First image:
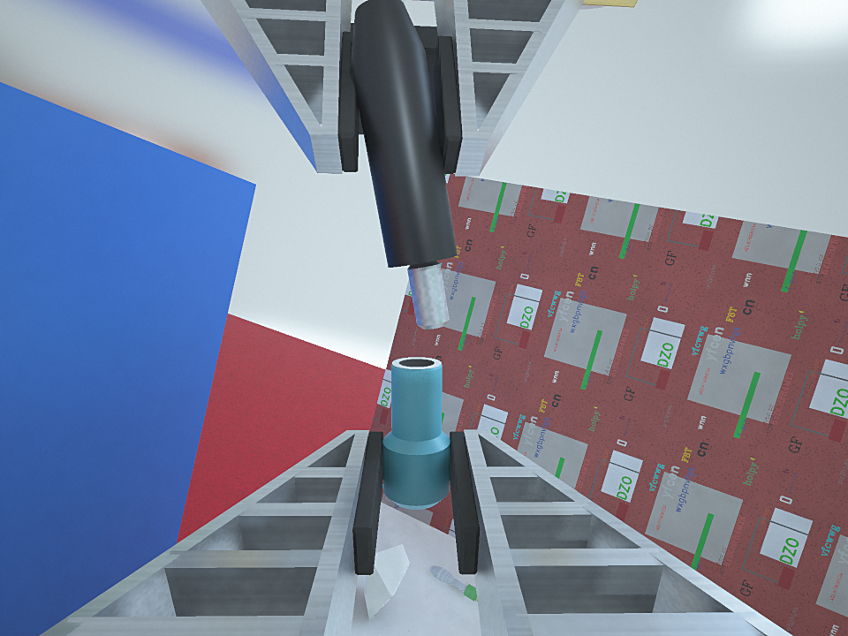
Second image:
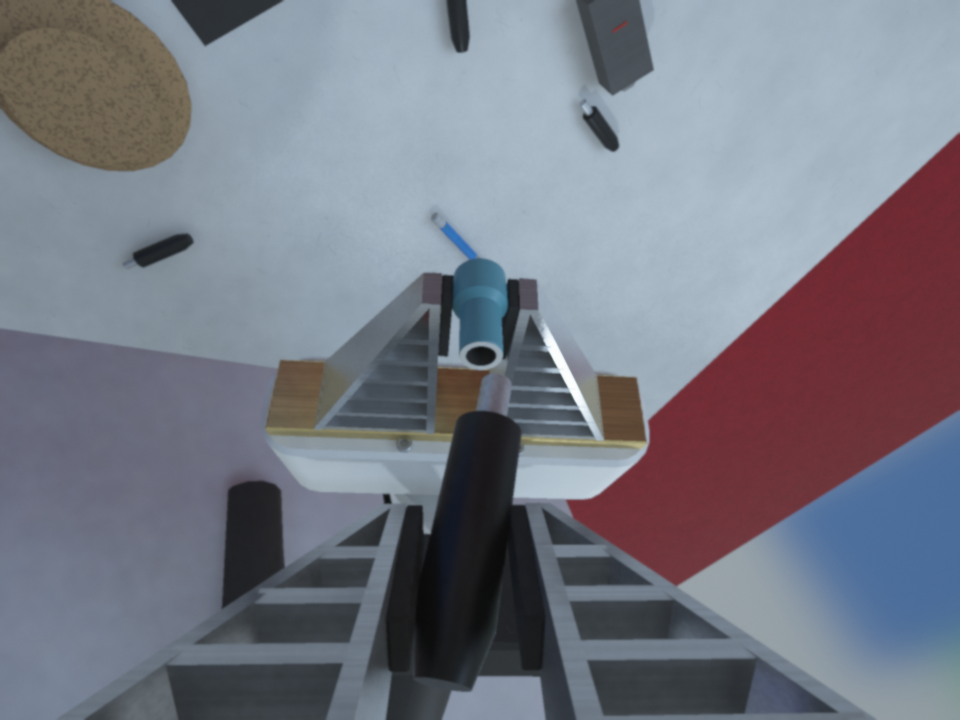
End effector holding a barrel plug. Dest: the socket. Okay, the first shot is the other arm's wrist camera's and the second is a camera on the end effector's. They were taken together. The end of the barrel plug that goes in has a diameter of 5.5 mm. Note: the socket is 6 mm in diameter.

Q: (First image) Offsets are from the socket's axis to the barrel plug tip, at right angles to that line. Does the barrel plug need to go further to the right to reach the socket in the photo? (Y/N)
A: N
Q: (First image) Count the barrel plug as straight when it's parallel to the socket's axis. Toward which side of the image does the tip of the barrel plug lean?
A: Right
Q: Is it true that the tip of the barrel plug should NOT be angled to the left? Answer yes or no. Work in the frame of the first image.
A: no
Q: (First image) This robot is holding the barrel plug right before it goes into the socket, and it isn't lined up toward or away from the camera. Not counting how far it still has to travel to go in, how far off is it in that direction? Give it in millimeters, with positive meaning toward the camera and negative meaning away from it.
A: -1 mm
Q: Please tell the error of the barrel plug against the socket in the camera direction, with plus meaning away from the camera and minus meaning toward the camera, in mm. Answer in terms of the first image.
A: +1 mm
